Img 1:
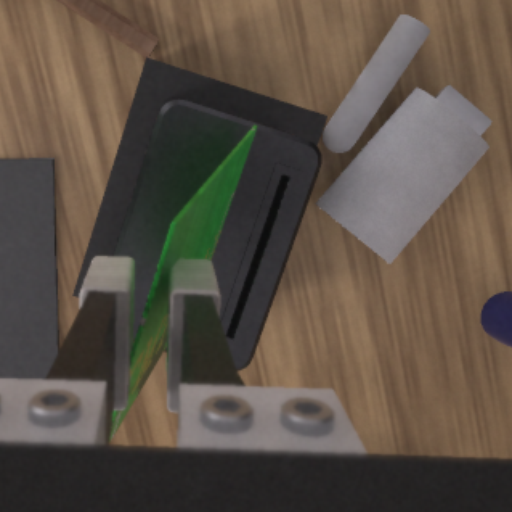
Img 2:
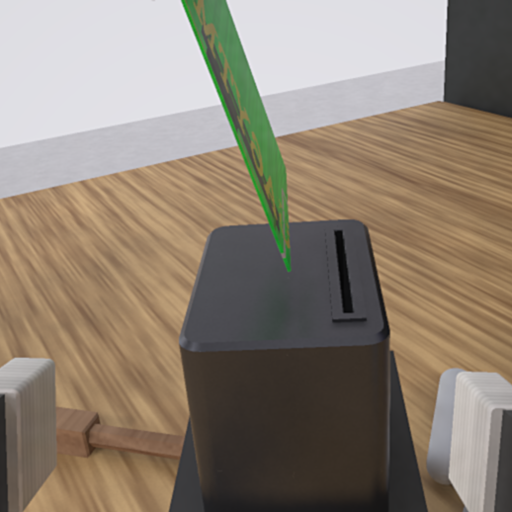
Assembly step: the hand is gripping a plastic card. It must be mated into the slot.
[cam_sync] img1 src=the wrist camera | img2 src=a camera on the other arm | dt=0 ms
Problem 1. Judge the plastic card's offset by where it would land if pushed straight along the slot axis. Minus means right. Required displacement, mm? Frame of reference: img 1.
-10.9 mm

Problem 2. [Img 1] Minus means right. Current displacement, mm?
10.9 mm

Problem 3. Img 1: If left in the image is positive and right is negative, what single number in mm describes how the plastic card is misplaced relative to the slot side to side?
+10.9 mm

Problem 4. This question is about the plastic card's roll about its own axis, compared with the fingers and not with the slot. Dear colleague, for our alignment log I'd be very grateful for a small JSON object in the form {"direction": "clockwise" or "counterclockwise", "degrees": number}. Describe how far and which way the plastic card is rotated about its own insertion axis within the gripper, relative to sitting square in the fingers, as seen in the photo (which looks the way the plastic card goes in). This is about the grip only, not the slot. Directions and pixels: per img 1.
{"direction": "clockwise", "degrees": 14.7}

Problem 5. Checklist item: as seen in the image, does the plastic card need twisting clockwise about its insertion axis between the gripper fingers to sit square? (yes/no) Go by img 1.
No

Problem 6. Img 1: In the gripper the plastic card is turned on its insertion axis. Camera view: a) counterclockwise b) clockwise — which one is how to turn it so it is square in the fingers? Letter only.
a

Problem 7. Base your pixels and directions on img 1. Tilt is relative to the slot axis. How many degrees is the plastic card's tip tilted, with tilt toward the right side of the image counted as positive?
16.9°

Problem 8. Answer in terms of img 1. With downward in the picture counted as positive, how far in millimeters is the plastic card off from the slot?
-18.2 mm

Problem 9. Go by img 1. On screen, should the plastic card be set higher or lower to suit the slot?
lower

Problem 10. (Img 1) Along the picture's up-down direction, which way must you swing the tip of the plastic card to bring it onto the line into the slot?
Downward

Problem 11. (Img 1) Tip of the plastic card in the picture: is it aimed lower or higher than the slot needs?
higher

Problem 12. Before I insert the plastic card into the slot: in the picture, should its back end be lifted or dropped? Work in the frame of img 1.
Lifted
